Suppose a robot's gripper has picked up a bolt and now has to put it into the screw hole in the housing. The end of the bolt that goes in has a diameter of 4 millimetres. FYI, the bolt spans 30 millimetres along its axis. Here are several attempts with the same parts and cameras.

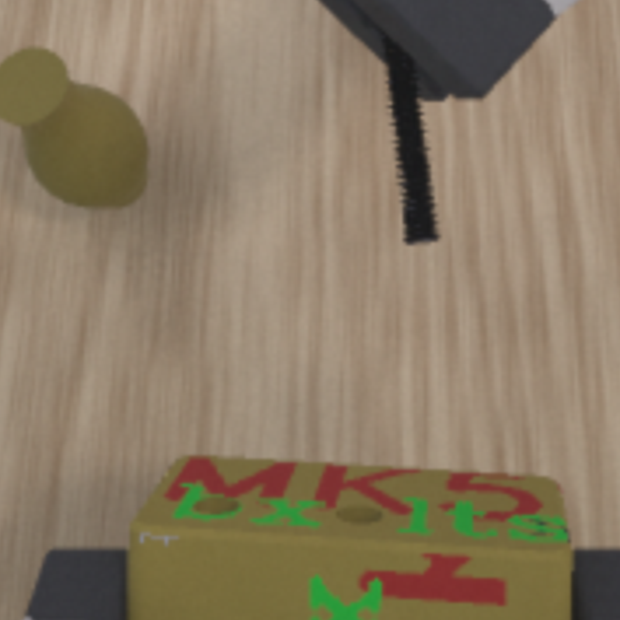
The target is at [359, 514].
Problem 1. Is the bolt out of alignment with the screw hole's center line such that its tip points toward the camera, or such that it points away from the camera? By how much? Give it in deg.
Toward, 2°
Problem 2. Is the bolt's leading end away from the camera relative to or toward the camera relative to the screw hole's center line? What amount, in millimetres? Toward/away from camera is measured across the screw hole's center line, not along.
Toward, 5.8 mm
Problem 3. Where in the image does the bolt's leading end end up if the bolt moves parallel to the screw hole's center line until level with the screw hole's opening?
[414, 537]
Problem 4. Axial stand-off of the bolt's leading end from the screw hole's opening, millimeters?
30.2 mm

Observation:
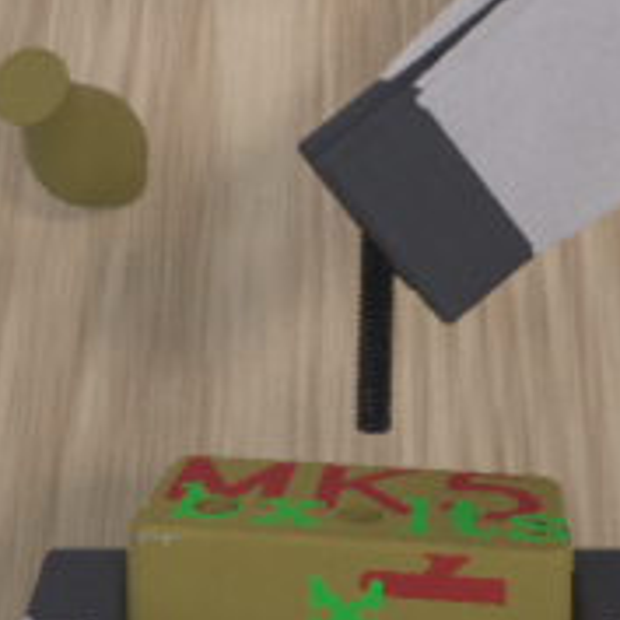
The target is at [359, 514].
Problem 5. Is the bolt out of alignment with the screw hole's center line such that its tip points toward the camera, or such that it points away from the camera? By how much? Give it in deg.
Away, 2°
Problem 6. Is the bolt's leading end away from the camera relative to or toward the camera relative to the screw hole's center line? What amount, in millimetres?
Toward, 2.6 mm
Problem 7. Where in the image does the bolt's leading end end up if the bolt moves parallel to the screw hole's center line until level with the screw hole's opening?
[370, 524]
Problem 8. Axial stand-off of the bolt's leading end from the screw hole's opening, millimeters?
10.0 mm
